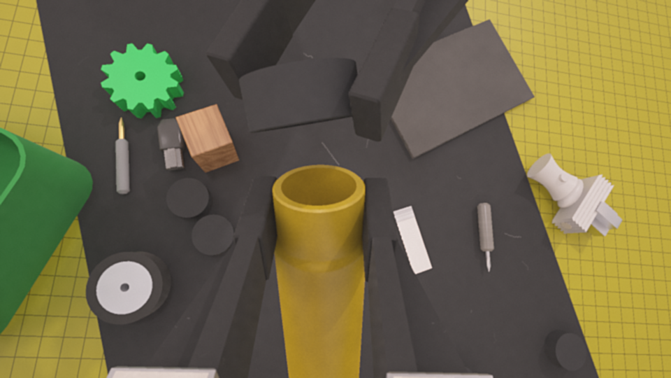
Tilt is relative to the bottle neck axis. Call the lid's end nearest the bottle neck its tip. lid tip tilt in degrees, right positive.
8
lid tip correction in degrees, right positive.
-8
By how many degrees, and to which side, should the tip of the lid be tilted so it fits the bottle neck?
8° to the left
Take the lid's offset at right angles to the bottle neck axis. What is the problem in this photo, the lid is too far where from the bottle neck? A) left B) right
A
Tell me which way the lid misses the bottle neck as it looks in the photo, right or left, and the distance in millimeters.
Left, 2.7 millimeters
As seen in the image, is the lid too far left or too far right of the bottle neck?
Too far left
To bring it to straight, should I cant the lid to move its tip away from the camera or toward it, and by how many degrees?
Tip away from the camera, 21°
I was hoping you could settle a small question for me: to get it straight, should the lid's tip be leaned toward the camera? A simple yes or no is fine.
No
